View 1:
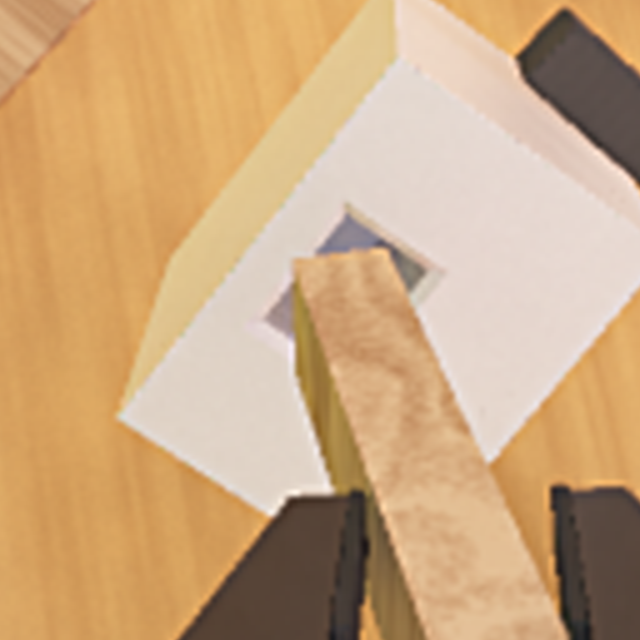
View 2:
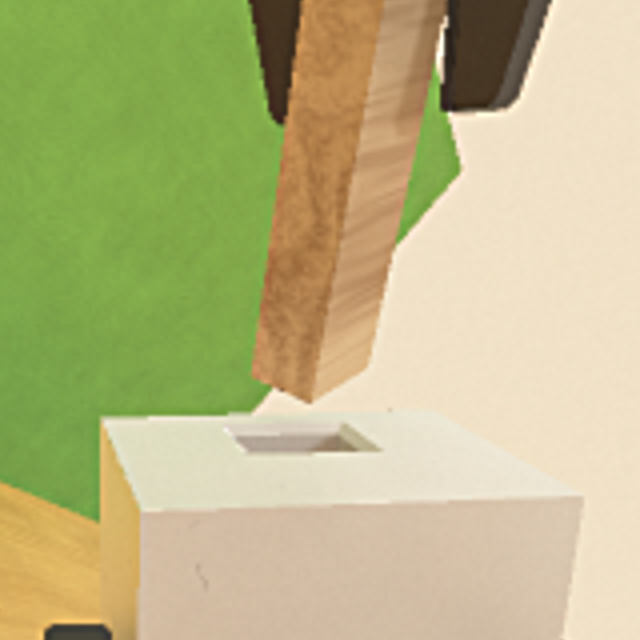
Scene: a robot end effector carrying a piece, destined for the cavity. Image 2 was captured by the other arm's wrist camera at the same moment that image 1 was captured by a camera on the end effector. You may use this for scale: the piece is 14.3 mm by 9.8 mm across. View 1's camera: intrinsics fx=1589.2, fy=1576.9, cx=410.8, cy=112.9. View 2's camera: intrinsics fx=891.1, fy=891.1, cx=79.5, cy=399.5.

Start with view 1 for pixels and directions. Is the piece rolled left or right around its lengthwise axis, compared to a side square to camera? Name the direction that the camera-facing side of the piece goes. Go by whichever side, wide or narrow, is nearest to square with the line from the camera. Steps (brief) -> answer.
Across its tip, its midline runs from (297, 314) to (379, 303)
Square to the camera, that would run from (299, 324) to (377, 293)
So it's rolled about 17° right
So: Right

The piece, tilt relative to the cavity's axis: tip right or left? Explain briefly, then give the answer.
Tip at (338, 308)
30 mm back along its center line: (409, 491)
If it were straight, that would be at (332, 443)
The difference has a component of 79.3 px right
At about 11.53 px/mm, that's 79.3 / 11.53 = 6.9 mm
Its back end leans asin(6.9 / 30) = 13° that way, so its tip points left
So: Left

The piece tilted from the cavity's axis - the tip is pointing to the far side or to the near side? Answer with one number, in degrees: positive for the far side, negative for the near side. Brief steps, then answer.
Tip at (338, 308)
30 mm back along its center line: (409, 491)
If it were straight, that would be at (332, 443)
The difference has a component of 52.0 px to the far side
At about 10.34 px/mm, that's 52.0 / 10.34 = 5.0 mm
Its back end leans asin(5.0 / 30) = 10° that way, so its tip points to the near side
So: -10

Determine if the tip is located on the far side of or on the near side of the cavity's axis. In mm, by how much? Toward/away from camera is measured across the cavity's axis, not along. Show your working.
View 1: tip at (338, 308), cavity at (345, 300)
View 2: tip at (309, 375), cavity at (298, 437)
Let g be the gap along the axis, d the offset away from view 1's camera, and s the offset to the right in view 1
s ≈ -0.6 mm
In view 1 it looks 0.9 mm out along the axis: 0.38 g + 0.92 d = 0.9
In view 2 it looks 8.7 mm out along the axis: 0.96 g - 0.24 d - 0.17 s = 8.7
Solving: g = 8.3 mm, d = -2.5 mm
So: 2.5 mm to the near side

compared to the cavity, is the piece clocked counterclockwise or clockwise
counterclockwise
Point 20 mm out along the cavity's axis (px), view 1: (342, 378)
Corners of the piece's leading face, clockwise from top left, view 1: (295, 260), (378, 250), (379, 355), (299, 366)
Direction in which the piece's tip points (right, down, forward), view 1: [-0.25, -0.43, 0.87]
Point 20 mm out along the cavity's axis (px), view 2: (308, 295)
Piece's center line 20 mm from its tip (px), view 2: (333, 240)
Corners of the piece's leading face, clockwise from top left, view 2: (256, 379), (309, 349), (361, 371), (308, 404)
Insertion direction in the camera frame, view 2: [0.00, 0.97, 0.26]
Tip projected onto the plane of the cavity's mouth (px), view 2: (305, 432)
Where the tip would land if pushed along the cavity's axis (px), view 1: (340, 279)
